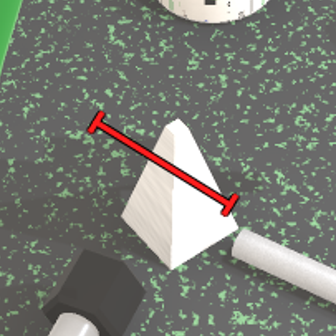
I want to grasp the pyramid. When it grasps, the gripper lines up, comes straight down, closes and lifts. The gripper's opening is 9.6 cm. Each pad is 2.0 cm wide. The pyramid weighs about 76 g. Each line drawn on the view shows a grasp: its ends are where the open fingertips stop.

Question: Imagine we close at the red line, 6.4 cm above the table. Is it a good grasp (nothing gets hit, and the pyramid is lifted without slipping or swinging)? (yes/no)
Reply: yes
